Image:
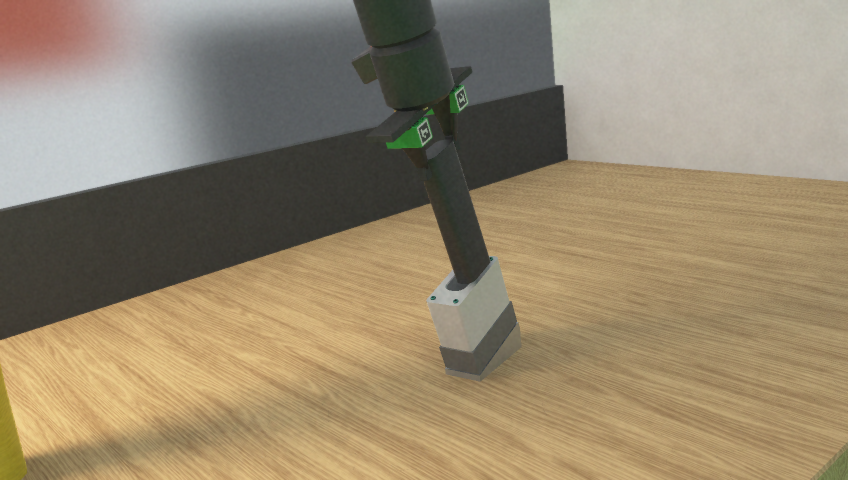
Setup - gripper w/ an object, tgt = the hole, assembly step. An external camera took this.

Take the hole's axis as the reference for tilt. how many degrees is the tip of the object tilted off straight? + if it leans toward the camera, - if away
+4°
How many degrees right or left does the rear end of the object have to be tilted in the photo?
2° right.
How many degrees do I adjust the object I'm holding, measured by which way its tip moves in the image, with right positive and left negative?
-2°
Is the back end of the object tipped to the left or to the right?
left
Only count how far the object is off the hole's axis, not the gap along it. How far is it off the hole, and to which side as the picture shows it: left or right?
9.4 mm to the right
